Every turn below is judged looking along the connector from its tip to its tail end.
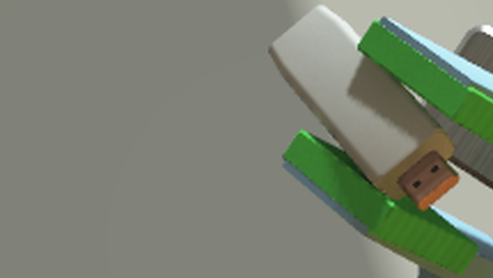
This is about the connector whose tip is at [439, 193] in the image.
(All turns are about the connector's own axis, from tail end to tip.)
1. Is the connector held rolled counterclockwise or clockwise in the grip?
clockwise
